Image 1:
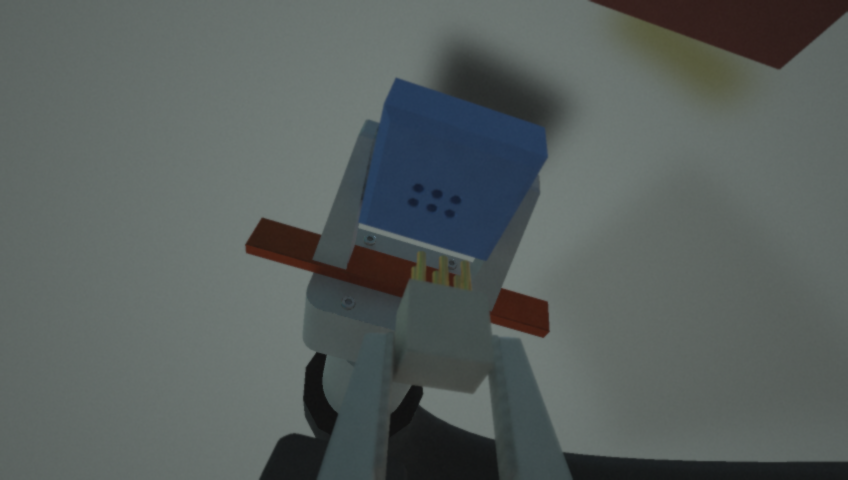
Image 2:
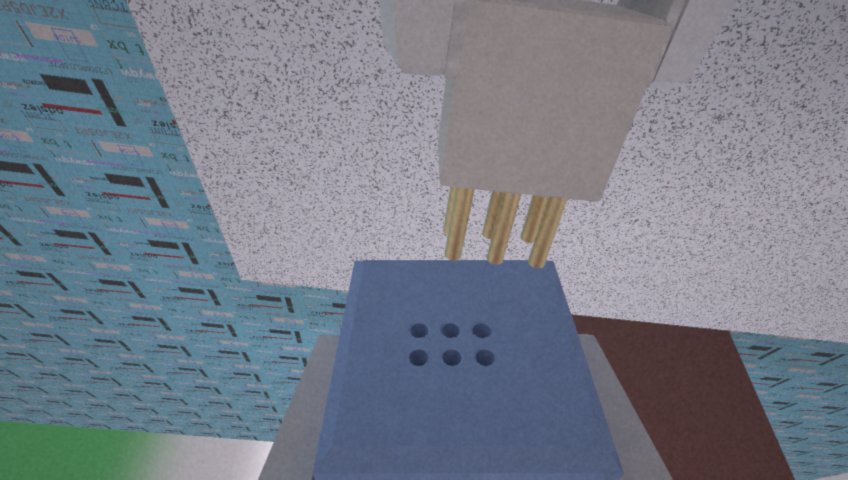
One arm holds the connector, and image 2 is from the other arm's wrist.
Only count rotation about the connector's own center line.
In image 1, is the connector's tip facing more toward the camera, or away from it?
away
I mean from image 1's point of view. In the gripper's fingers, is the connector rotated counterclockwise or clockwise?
clockwise
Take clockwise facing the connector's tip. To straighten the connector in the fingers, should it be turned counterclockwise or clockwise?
clockwise
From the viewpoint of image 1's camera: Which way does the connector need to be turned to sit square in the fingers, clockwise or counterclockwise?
counterclockwise
